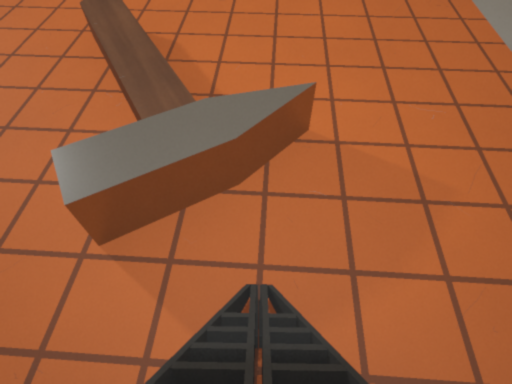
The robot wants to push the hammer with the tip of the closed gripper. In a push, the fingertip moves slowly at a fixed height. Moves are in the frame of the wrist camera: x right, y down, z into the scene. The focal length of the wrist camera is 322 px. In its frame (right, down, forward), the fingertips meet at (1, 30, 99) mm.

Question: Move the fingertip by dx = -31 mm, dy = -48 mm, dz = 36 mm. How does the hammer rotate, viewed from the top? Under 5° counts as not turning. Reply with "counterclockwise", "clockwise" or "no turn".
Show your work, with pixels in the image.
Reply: The push goes from (259, 289) to (185, 150).
In the image, it goes mostly up.
The center of mass is at (179, 147). Projected to the push's height, it's at (177, 141).
The push's line passes through the center of mass.
Pushing up, through the center of mass, slides it with almost no turn.
Answer: no turn
